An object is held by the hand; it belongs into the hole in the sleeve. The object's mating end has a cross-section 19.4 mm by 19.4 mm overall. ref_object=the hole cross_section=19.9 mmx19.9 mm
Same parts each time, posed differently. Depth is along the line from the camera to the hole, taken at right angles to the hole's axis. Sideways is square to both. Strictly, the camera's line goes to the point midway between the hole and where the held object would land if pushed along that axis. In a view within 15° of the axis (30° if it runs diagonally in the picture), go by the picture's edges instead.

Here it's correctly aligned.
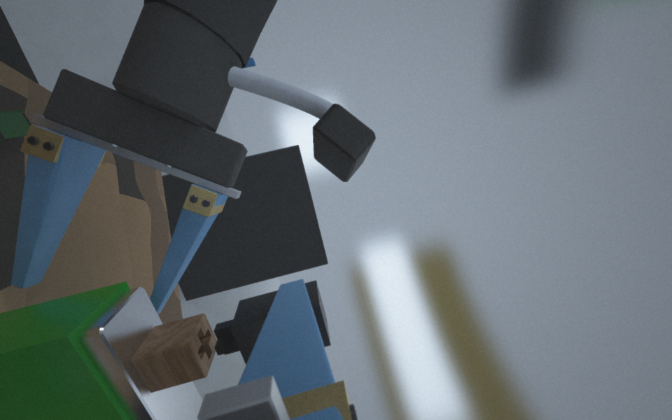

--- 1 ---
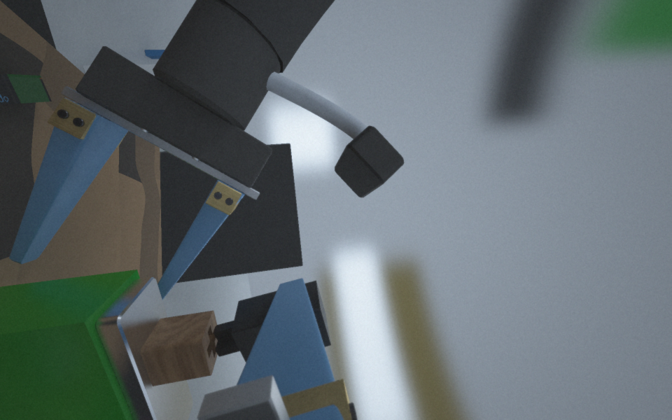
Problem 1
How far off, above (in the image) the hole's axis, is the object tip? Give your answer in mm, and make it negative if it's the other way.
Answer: 0
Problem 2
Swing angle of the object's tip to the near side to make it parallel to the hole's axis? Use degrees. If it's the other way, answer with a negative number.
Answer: 7
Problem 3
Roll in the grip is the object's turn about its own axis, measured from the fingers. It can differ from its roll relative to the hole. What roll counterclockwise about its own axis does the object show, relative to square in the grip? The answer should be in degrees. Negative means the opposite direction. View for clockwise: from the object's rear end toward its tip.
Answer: 6
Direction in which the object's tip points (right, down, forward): [-0.97, 0.24, -0.07]

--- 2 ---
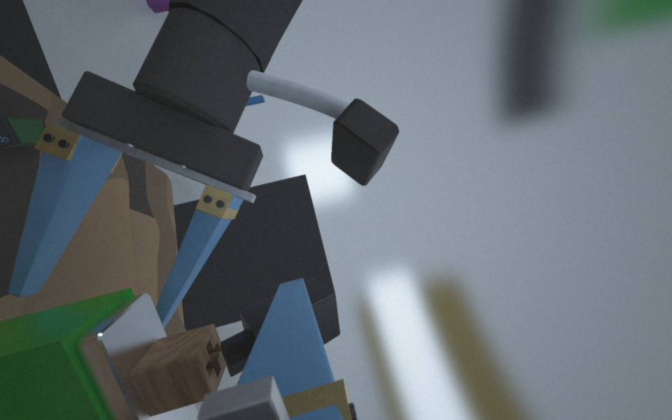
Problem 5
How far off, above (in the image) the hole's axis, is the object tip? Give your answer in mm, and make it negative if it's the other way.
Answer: -2
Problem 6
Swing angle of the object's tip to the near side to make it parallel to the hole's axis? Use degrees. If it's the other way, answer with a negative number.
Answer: -26
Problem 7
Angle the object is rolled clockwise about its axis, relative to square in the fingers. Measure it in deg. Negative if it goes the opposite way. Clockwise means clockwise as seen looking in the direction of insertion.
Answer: -2
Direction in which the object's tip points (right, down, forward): [-0.80, 0.25, -0.54]

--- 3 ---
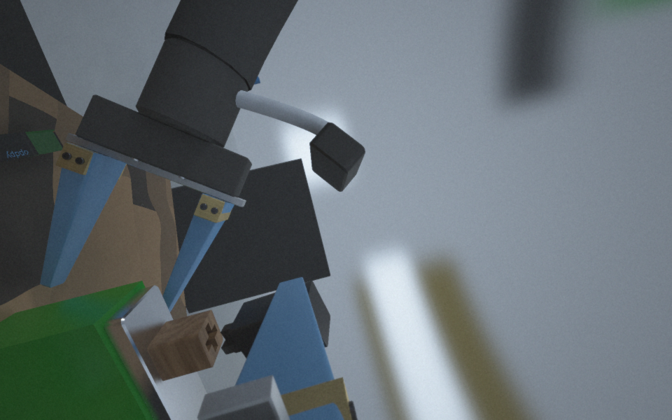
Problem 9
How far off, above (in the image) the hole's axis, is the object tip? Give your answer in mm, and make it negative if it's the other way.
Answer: -4
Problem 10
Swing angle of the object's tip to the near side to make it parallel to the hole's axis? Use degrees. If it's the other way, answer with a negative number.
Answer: 15
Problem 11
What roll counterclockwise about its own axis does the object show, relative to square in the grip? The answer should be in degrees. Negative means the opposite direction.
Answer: 1
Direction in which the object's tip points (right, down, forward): [-0.92, 0.34, 0.17]

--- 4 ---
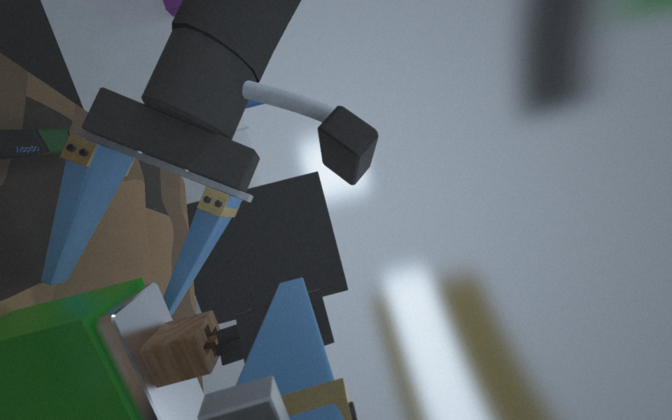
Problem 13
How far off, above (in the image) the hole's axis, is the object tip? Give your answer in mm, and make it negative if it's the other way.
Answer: -5
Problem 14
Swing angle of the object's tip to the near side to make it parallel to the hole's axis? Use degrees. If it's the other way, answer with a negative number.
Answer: -9
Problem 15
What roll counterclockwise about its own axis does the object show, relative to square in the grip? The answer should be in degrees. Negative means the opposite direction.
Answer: -31
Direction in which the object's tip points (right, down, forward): [-0.95, 0.24, -0.19]

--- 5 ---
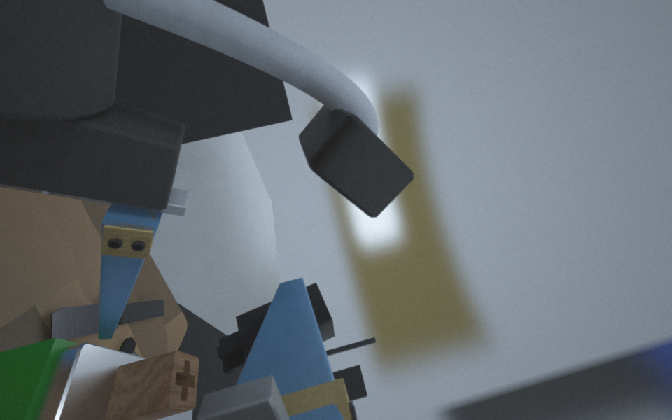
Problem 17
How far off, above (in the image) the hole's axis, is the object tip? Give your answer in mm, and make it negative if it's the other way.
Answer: 7
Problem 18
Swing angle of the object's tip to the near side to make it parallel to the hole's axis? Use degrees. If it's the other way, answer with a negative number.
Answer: -7
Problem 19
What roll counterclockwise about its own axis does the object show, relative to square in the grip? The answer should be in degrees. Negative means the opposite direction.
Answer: 31
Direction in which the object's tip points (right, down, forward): [-0.91, 0.33, -0.25]

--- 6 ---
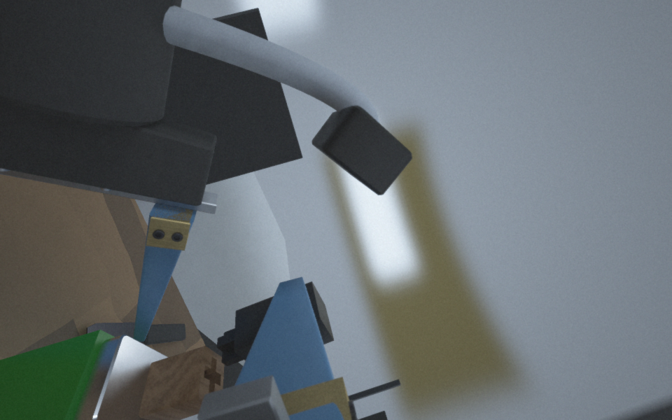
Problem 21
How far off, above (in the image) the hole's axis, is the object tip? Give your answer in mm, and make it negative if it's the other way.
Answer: 12
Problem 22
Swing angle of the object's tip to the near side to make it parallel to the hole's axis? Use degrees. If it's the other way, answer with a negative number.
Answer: 3
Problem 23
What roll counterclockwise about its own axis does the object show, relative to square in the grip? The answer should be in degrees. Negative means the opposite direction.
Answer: 21
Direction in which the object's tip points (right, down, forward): [-0.94, 0.35, -0.03]

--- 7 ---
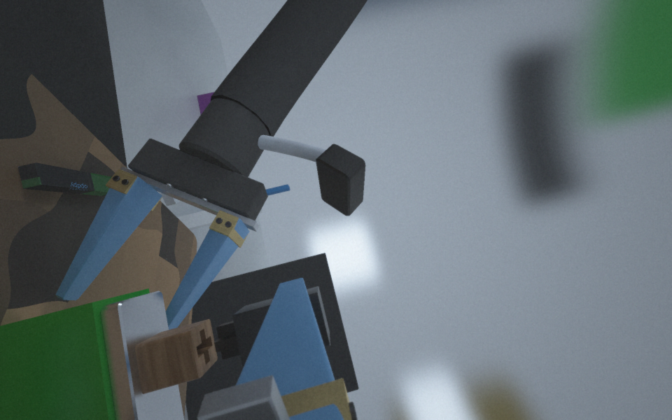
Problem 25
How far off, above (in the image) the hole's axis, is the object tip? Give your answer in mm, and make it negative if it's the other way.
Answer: 0
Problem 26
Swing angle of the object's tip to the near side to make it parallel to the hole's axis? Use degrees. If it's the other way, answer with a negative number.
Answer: 0
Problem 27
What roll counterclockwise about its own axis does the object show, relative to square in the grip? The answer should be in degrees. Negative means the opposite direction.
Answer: -25
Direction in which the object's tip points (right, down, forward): [-0.97, 0.24, -0.07]
